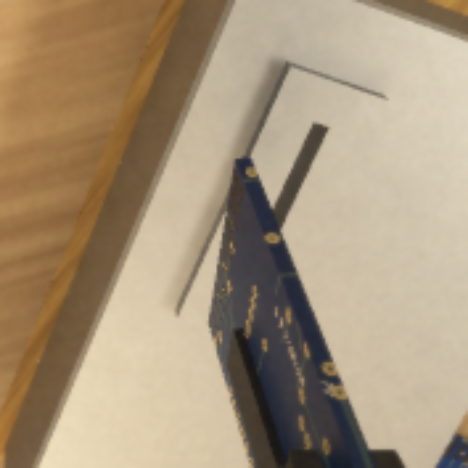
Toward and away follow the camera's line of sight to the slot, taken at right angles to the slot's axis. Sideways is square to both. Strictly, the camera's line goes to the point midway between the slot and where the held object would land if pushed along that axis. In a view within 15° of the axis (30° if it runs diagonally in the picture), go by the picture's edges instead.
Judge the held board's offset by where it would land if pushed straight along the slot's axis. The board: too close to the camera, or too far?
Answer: Too close

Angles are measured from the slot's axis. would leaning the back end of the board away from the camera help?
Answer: no

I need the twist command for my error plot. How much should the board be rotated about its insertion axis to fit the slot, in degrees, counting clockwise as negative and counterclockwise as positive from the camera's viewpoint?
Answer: -20°

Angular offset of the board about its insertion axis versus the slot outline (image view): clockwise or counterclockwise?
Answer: counterclockwise

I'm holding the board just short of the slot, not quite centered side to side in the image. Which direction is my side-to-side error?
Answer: Leftward.

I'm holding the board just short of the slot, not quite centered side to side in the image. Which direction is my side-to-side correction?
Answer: Rightward.
